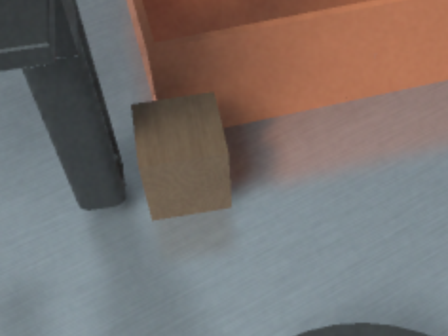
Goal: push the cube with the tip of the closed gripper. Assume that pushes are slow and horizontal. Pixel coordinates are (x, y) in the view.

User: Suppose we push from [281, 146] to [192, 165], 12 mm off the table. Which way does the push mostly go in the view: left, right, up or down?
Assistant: left

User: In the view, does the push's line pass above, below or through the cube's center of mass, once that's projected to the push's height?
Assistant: Through it

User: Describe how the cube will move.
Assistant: It slides along with almost no turn.
